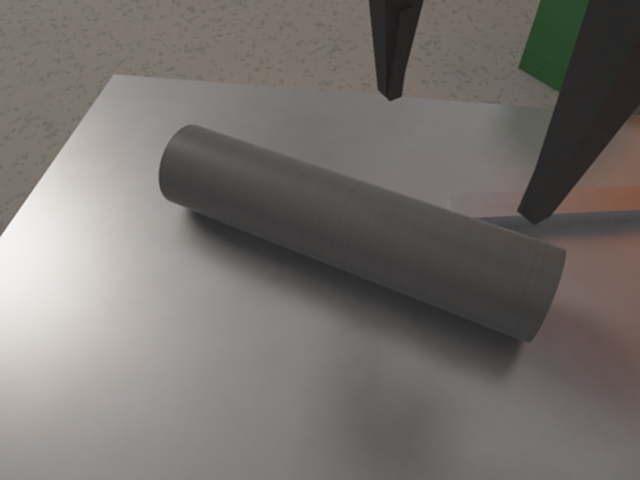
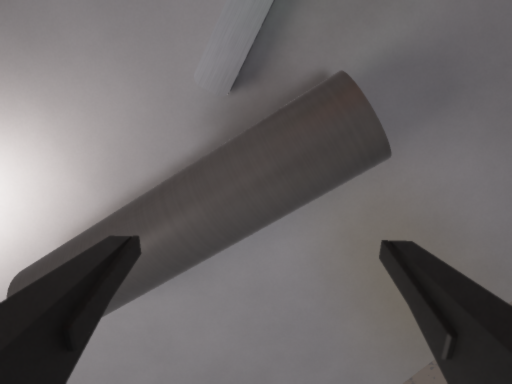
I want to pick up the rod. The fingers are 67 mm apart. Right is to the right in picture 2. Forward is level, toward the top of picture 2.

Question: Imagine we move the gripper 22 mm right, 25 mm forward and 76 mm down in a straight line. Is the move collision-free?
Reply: No.
